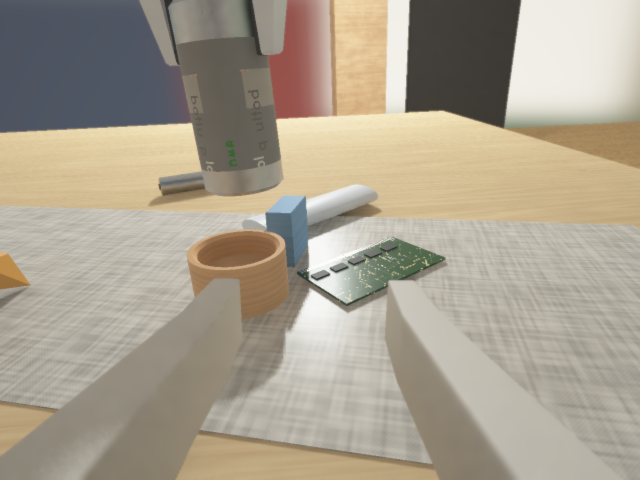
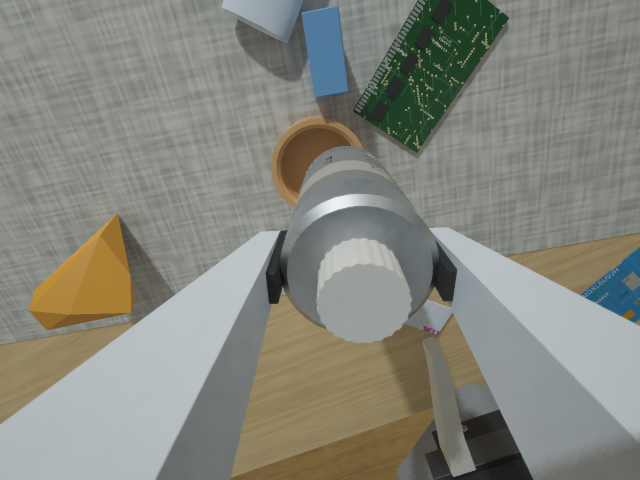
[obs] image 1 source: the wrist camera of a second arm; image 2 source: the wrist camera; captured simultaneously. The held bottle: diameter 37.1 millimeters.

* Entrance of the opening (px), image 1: [236, 247]
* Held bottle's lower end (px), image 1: [245, 186]
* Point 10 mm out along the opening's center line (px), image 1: [234, 229]
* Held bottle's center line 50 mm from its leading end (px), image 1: [226, 73]
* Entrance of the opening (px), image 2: [319, 169]
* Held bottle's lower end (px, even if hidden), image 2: [345, 188]
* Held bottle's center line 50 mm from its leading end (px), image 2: [352, 230]
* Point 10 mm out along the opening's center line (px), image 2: [319, 173]
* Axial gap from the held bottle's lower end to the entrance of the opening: 34.4 mm
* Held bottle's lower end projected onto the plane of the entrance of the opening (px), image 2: [339, 172]
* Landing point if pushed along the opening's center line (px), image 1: [253, 251]
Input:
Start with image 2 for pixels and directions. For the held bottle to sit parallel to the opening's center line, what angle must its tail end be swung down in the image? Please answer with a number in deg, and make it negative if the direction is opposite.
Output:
0
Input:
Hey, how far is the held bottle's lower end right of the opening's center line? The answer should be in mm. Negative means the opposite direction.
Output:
11.0
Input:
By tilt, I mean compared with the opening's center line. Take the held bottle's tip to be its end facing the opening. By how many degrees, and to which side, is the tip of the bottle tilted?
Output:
3° to the right
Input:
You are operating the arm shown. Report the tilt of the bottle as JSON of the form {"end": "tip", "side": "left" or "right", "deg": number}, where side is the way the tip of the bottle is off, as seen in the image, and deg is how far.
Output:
{"end": "tip", "side": "right", "deg": 3}
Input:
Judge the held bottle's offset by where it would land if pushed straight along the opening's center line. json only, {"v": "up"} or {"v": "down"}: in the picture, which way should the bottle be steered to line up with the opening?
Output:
{"v": "up"}
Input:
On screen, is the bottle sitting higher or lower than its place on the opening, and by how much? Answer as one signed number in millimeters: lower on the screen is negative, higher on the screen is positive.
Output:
-1.7 mm
